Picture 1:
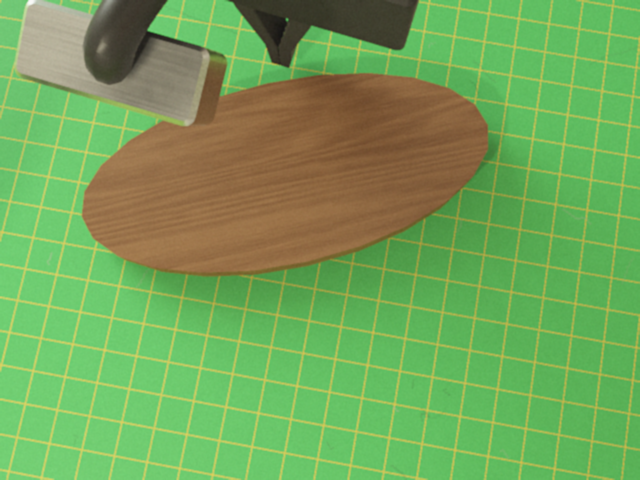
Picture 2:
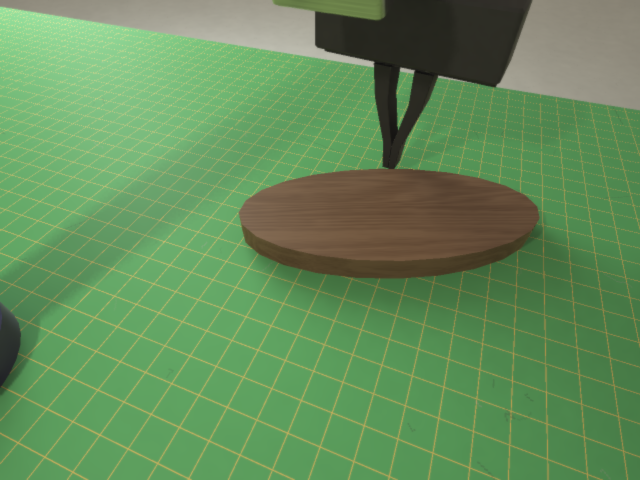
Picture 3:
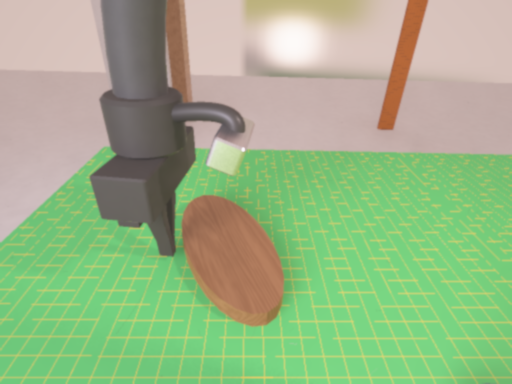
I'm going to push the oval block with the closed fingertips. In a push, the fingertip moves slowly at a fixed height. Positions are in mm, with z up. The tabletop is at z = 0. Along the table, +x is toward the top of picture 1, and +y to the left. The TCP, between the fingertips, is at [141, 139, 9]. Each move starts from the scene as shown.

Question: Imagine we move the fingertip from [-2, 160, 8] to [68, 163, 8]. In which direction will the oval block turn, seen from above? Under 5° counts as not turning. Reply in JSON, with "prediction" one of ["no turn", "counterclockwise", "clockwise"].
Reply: {"prediction": "clockwise"}

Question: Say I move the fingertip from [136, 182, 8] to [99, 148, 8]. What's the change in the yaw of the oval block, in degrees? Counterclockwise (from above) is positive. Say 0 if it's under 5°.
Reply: 0

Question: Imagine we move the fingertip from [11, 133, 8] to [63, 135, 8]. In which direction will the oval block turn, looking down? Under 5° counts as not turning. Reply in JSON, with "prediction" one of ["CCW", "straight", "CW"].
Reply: {"prediction": "straight"}

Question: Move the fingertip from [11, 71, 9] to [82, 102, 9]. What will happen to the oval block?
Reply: It slides, and turns counterclockwise by about 20° (seen from above).

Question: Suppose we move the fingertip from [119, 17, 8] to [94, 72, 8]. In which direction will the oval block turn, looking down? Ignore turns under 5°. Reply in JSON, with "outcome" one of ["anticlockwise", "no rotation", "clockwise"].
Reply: {"outcome": "no rotation"}

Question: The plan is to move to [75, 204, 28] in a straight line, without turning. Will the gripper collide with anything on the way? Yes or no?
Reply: Yes

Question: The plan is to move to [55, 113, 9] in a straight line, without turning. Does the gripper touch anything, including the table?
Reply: Yes
